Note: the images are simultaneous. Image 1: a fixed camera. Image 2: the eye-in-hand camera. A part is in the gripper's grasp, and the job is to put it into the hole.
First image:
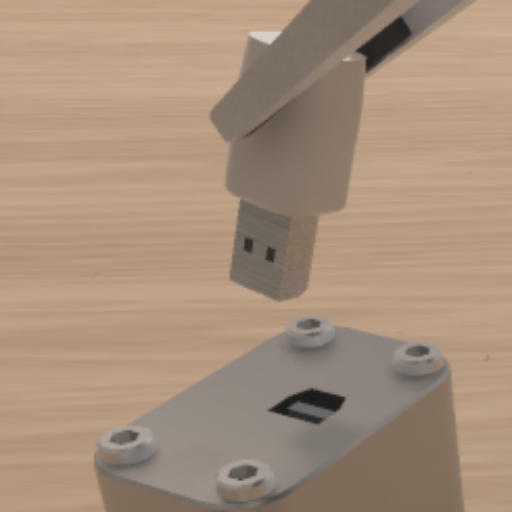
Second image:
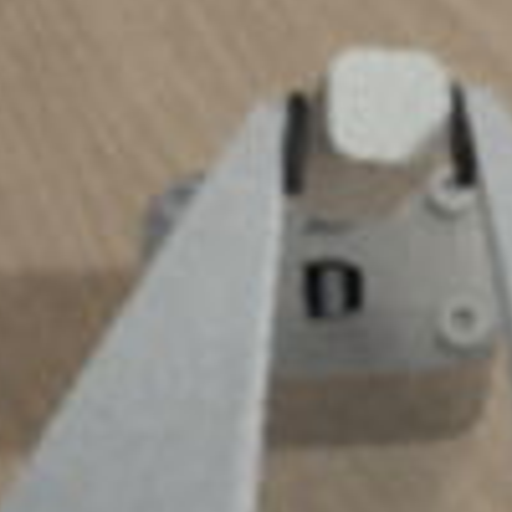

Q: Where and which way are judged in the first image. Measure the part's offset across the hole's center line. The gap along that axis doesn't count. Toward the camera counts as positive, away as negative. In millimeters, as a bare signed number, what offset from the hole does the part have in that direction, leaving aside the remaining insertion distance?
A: -3

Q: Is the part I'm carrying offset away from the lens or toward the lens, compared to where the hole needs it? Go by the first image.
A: It's offset away from the lens.

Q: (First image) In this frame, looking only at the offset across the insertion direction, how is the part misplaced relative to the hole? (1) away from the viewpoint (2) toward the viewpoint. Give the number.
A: 1

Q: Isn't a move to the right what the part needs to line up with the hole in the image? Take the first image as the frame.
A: Yes

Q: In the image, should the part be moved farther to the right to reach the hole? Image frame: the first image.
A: Yes

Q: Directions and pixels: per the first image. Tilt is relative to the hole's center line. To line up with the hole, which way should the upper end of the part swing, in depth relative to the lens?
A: Toward the lens

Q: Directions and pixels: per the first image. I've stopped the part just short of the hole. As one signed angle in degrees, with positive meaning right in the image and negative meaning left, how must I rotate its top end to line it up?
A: -16°
